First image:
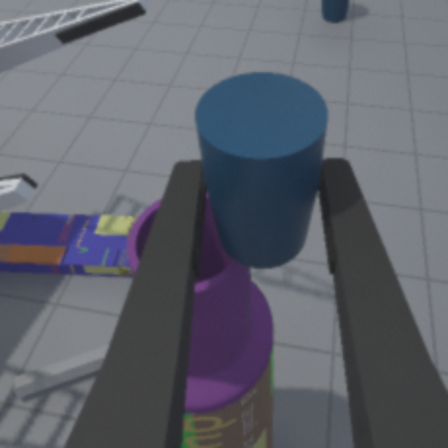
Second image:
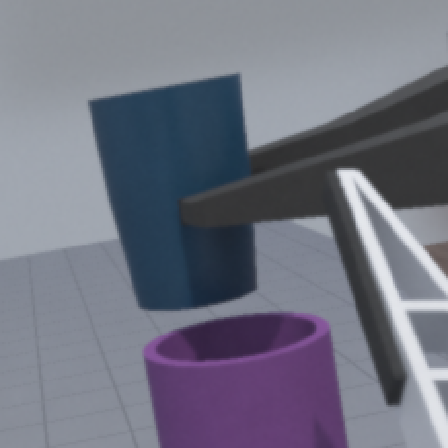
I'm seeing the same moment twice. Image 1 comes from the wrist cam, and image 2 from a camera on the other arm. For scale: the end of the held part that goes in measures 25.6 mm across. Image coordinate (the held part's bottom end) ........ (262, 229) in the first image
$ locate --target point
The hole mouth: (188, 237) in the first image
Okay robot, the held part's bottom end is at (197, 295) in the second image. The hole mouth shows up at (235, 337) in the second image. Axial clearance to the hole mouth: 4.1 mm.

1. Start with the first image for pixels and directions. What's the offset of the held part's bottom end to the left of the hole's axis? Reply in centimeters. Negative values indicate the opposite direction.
-1.8

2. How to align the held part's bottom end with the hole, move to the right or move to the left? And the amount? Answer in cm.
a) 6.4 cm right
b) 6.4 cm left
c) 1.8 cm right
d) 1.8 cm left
d

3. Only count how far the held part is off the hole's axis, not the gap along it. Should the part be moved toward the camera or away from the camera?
away from the camera
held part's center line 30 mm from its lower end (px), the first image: (261, 138)
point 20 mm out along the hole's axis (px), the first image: (181, 181)
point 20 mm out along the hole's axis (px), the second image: (215, 216)
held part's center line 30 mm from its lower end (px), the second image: (170, 129)
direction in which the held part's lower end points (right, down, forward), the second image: [0.17, 0.98, 0.13]
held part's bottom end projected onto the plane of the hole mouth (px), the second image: (201, 317)
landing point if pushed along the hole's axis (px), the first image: (262, 240)
